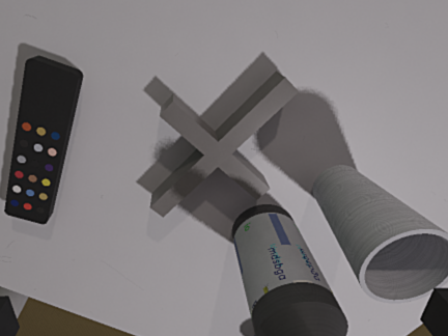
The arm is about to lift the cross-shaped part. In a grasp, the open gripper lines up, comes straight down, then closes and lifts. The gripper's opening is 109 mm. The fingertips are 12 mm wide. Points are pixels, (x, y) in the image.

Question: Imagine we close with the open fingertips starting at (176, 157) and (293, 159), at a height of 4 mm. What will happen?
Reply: It's held firmly, and lifts cleanly.
